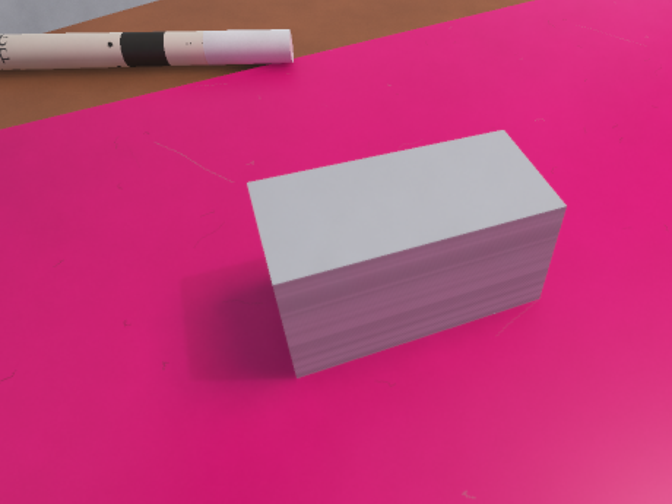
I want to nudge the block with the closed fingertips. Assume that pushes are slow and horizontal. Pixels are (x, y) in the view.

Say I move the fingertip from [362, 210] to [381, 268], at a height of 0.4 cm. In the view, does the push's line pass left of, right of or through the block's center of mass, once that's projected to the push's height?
Left of it

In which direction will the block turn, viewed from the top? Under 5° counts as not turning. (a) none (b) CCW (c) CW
b
